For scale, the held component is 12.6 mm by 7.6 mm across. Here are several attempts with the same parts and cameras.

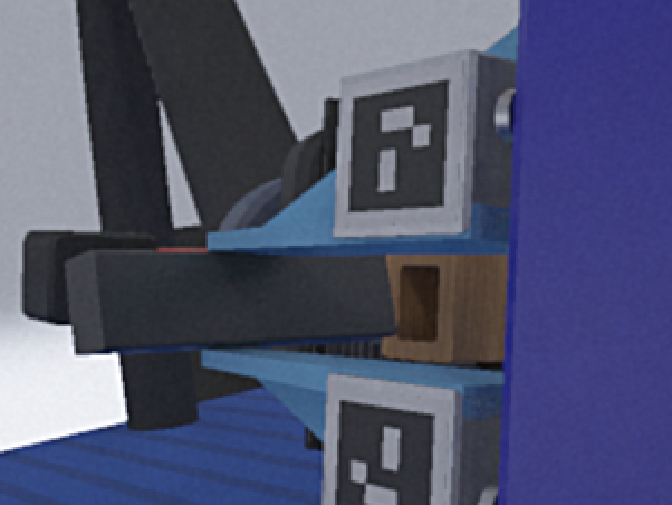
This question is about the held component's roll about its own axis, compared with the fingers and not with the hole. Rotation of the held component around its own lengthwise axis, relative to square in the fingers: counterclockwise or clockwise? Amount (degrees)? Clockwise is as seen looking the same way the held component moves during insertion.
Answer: Counterclockwise, 12°
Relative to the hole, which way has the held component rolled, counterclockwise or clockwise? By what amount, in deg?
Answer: Counterclockwise, 12°
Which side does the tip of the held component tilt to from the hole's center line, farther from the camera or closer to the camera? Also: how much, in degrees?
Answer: Closer, 4°
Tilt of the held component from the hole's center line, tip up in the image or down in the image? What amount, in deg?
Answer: Up, 3°

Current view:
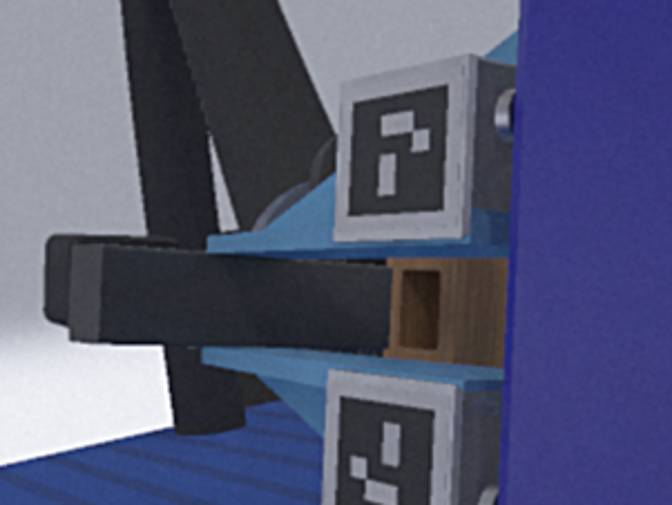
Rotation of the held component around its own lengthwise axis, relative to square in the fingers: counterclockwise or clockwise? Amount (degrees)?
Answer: 0°
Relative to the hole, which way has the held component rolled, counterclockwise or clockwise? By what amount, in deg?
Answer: 0°
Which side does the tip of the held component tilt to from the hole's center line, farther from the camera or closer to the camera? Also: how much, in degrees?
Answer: 0°
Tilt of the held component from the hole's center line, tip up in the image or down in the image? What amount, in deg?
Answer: 0°

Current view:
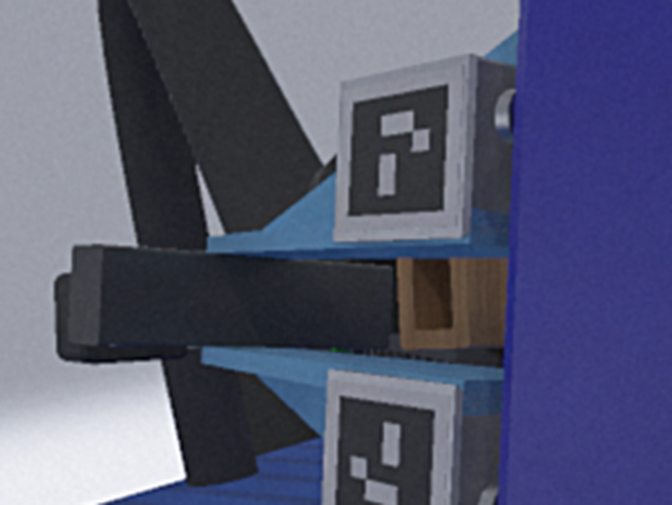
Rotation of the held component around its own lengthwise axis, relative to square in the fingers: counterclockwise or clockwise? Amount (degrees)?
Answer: 0°
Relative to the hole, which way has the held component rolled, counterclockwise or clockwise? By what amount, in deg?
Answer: Clockwise, 6°
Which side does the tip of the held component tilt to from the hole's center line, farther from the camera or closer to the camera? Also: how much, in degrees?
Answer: 0°
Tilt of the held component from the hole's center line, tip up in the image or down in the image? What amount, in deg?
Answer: Down, 1°

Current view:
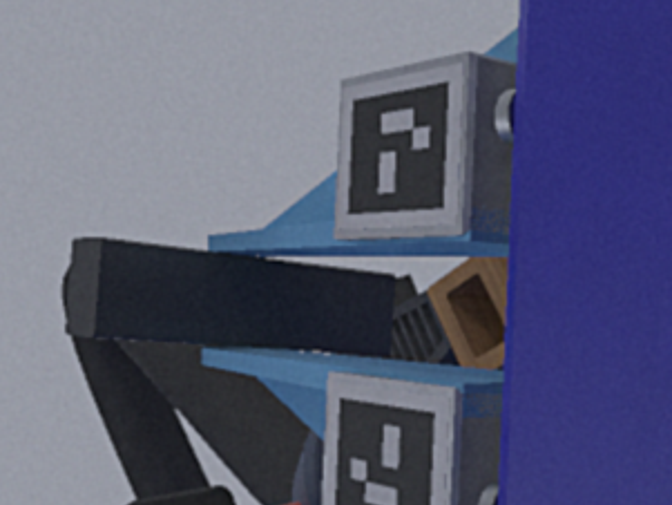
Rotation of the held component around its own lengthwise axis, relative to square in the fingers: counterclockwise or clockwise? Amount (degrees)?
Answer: 0°
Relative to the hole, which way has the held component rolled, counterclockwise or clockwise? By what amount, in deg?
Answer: Clockwise, 32°
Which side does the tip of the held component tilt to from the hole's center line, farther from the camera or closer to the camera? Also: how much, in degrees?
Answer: Closer, 1°
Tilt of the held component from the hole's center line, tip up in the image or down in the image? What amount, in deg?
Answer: Down, 2°

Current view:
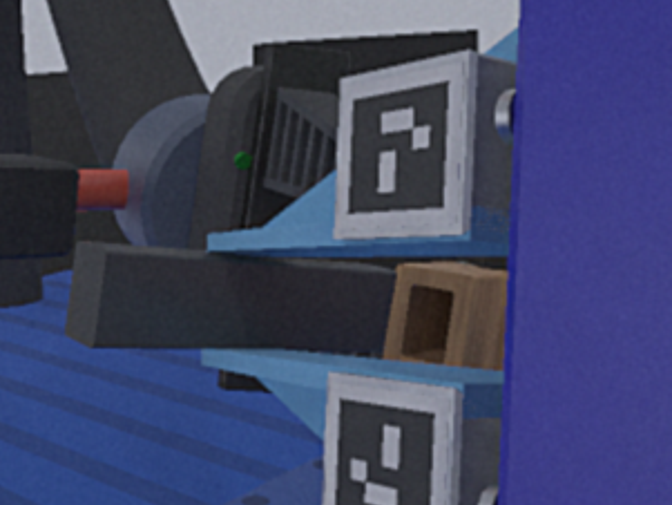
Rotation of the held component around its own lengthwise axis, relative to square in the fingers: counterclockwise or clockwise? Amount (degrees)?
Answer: Clockwise, 10°
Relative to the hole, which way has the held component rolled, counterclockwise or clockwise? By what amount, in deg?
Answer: Clockwise, 2°
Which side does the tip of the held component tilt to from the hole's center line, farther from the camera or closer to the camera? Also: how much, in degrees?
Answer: Closer, 15°
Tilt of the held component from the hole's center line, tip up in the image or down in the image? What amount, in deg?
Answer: Down, 7°

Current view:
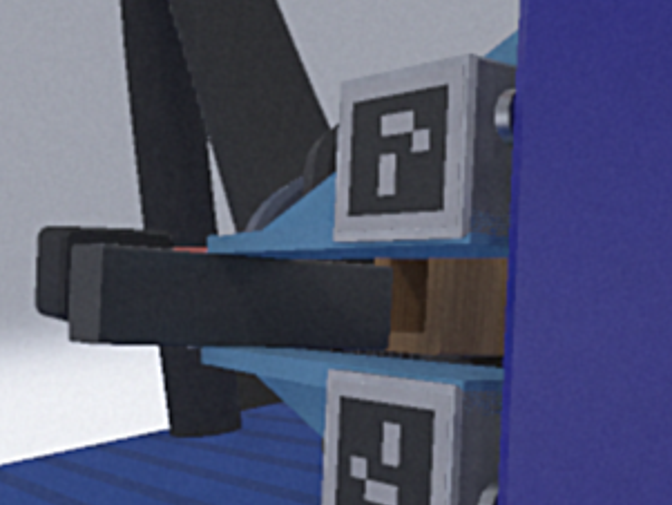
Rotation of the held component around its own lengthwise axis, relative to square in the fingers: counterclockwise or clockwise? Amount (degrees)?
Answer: 0°
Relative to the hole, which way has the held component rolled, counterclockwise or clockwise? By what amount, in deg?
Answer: 0°
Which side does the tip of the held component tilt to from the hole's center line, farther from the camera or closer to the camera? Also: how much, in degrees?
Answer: 0°
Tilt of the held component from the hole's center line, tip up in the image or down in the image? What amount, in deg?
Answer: Up, 1°

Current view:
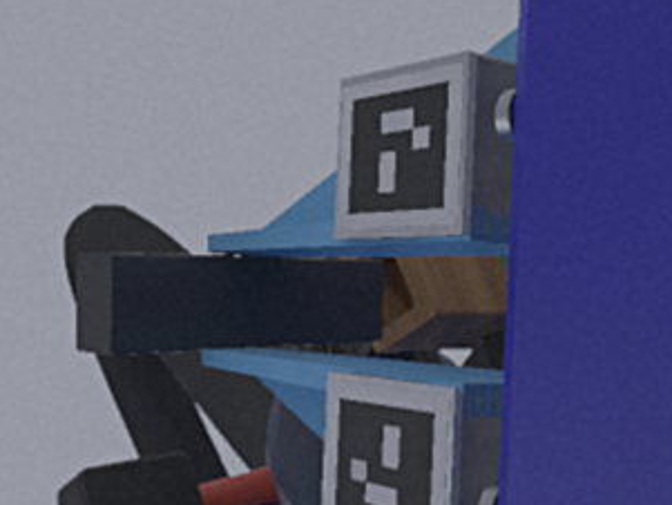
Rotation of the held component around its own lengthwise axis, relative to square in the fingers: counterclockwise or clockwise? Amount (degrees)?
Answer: 0°
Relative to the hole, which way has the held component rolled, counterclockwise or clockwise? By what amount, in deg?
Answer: Clockwise, 30°
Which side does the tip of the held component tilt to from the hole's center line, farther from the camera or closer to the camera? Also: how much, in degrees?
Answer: Farther, 6°
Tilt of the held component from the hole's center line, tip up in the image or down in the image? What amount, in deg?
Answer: Up, 1°
